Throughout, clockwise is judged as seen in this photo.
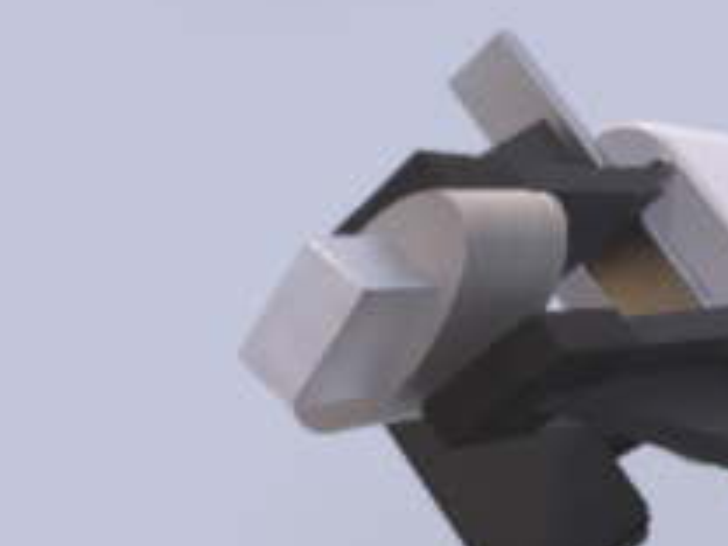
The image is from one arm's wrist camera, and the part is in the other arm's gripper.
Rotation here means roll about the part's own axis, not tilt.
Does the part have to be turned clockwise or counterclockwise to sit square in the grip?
clockwise

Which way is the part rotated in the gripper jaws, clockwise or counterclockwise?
counterclockwise
